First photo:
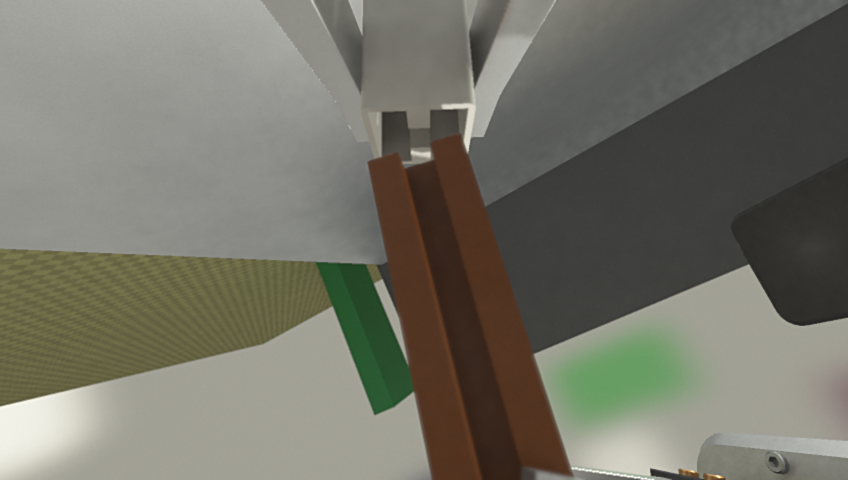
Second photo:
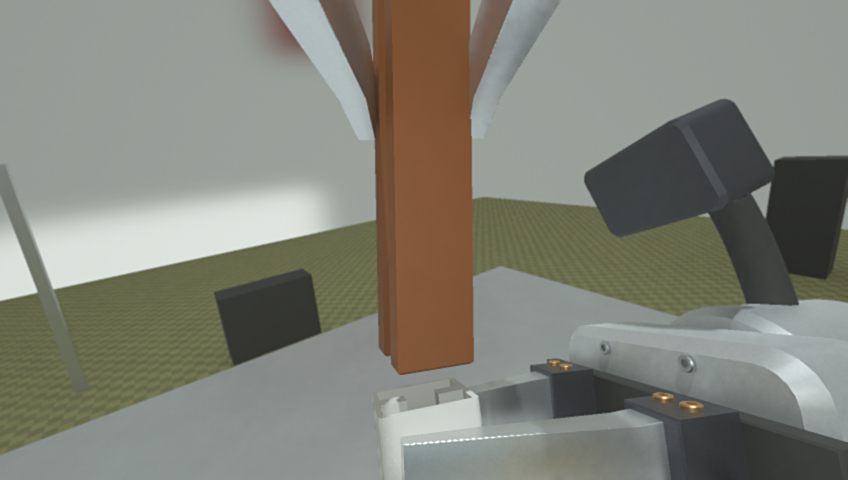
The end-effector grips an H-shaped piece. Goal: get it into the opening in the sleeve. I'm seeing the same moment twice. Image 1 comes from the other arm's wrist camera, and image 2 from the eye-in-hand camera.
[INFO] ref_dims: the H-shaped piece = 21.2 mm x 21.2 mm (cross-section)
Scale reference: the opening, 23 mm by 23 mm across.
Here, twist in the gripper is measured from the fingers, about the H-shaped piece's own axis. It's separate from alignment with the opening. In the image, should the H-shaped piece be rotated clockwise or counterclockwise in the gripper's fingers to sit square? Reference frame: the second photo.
clockwise

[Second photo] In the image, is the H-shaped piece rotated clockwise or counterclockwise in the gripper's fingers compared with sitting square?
counterclockwise

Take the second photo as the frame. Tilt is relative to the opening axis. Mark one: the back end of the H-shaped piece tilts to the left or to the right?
right

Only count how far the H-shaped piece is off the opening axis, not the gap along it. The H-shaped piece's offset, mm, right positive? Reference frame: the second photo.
2.1 mm

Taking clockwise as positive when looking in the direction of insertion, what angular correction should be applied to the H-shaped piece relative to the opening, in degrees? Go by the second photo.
8°

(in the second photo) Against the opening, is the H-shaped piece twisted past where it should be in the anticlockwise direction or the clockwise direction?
anticlockwise

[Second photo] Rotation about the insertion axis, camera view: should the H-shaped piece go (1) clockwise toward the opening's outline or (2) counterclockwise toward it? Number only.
1

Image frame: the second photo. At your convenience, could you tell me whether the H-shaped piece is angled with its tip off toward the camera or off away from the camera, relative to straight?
Away
